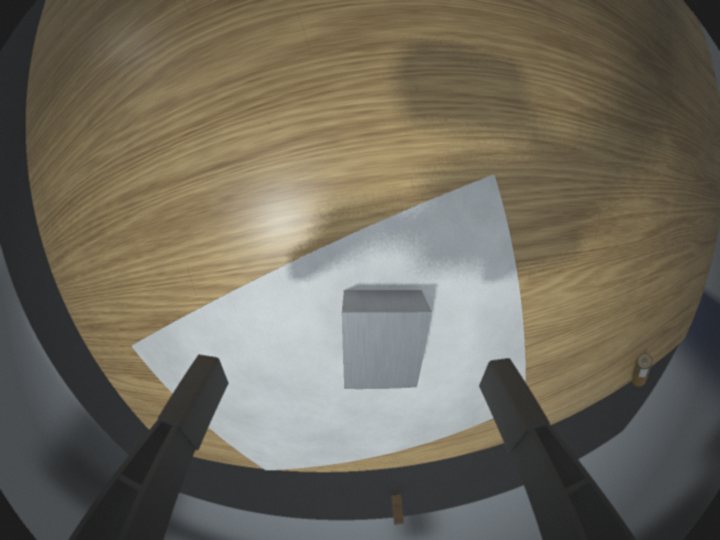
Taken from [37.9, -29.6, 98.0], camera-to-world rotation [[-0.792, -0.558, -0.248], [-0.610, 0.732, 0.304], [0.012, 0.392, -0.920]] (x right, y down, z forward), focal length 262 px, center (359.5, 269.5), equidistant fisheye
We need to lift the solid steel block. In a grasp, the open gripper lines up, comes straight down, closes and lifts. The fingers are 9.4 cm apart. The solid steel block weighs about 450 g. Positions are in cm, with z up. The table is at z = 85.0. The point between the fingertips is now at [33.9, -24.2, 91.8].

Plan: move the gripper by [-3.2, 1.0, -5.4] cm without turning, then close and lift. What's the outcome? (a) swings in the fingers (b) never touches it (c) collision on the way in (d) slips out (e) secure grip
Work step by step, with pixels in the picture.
Open fingertips: [306, 341] and [465, 339]
Their height above the table: 1.4 cm
Way in: clear.
The fingers overlap it by 0.9 cm from their tips.
Width at the pads: 4.4 cm
Once gripped, the pads press on it head-on.
Weight: about 450 g
Center of mass: [382, 342], 0.1 cm horizontally from the middle of where it's gripped
The pads can hold that.
Answer: e

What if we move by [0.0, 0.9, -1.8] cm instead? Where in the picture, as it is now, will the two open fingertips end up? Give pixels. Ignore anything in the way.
[234, 352] and [451, 357]

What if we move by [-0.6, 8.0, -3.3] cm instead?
[216, 402] and [361, 416]
